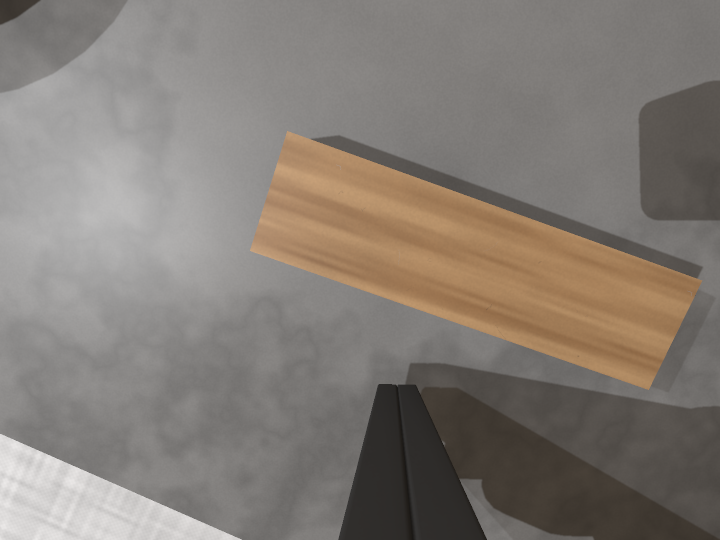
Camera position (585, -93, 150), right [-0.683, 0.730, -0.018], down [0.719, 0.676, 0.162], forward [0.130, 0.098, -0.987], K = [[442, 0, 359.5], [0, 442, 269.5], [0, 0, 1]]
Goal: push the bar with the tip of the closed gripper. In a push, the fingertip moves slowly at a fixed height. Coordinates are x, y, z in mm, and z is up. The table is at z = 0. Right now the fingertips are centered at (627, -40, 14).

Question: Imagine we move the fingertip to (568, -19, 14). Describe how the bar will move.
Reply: It slides, and turns counterclockwise by about 15° (seen from above).

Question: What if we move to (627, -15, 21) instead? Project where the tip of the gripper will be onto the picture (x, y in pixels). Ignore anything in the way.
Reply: (455, 464)

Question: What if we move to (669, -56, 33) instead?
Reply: (264, 495)
